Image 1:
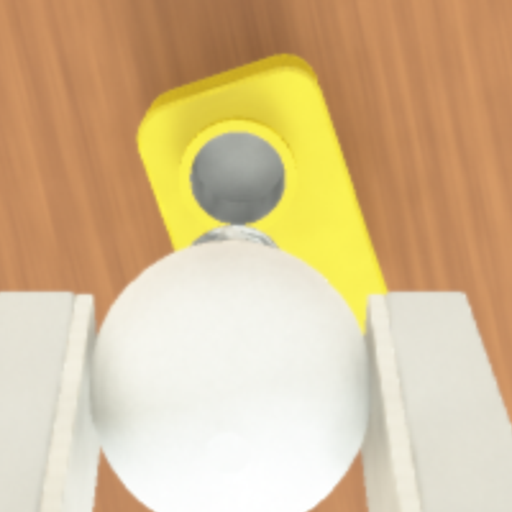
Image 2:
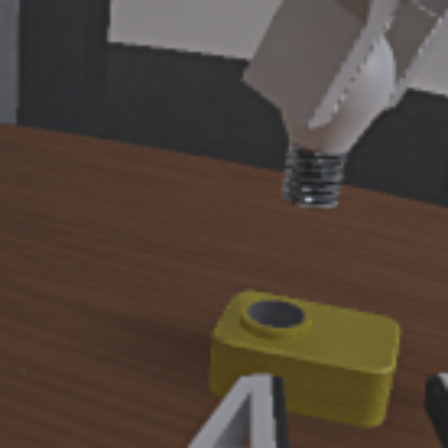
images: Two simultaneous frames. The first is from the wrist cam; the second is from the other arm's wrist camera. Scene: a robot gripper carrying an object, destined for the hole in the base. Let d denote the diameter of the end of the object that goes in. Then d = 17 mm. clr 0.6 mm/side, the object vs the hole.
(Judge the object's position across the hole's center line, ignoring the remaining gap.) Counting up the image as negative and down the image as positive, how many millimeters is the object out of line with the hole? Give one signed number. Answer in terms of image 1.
+5.9 mm
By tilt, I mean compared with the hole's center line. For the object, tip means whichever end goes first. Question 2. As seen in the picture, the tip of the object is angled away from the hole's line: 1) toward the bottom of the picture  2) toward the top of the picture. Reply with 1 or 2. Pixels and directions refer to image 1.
2
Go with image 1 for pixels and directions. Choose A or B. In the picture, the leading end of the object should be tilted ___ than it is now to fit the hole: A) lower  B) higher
A
